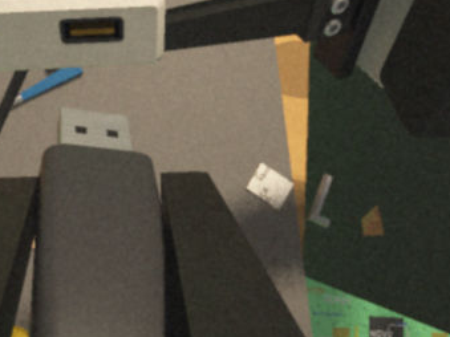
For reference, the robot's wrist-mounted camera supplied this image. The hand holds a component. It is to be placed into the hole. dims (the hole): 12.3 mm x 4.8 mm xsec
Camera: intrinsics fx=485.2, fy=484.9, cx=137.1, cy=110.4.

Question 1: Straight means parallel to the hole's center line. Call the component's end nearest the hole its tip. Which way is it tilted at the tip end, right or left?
left
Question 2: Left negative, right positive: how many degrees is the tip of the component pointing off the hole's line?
-2.3°
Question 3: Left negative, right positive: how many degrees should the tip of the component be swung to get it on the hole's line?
2.3°
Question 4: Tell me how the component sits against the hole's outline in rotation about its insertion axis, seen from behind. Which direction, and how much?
Clockwise, 15.6 degrees
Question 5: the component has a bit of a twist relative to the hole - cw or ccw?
cw
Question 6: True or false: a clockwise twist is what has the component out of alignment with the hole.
True
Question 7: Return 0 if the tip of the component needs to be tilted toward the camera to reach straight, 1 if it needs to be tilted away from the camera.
0
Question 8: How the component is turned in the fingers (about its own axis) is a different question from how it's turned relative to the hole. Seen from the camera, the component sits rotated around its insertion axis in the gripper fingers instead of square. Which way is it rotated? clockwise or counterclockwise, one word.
clockwise
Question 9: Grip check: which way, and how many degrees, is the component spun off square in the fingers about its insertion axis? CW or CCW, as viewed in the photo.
CW 14.6°
